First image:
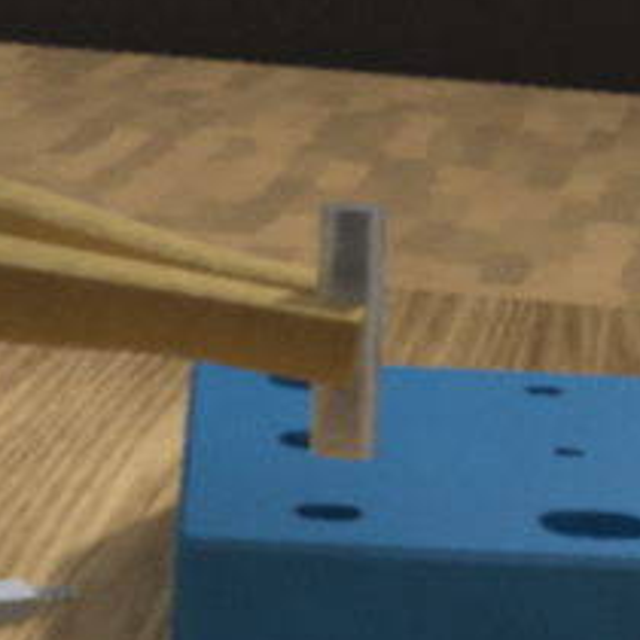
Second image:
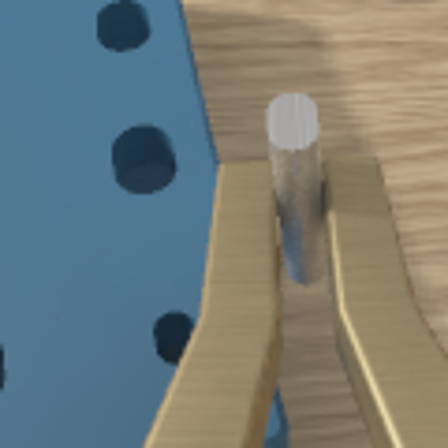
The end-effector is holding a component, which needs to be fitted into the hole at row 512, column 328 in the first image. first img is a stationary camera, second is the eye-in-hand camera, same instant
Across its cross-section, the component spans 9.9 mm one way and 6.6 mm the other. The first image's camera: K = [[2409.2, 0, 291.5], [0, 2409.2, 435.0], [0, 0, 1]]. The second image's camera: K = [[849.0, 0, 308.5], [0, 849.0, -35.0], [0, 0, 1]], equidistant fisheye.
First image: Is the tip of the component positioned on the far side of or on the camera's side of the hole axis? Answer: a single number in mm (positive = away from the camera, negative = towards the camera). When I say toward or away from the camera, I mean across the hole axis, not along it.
-24

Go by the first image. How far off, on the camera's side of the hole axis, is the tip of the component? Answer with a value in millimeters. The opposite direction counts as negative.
24

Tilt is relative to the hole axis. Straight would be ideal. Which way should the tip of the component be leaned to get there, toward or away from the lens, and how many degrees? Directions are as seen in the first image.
Away from the lens, 3°

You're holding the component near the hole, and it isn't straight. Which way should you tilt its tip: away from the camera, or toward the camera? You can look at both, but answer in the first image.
away

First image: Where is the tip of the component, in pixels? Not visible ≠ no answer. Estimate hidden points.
(343, 453)

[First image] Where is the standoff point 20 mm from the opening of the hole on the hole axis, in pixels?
(335, 390)

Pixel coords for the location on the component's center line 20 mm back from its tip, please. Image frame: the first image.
(349, 318)

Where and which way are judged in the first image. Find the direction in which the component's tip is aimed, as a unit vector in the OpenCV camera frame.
[-0.04, 0.97, 0.24]

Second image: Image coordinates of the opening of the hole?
(176, 337)

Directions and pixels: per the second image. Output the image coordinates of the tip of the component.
(306, 258)

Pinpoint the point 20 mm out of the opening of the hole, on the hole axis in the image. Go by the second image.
(161, 282)

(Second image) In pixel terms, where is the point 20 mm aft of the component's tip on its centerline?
(299, 190)

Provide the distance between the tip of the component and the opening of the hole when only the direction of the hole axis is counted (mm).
17

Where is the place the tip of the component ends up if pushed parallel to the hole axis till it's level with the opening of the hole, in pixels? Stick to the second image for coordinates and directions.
(305, 308)

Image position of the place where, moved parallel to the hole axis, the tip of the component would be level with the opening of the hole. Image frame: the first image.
(336, 566)
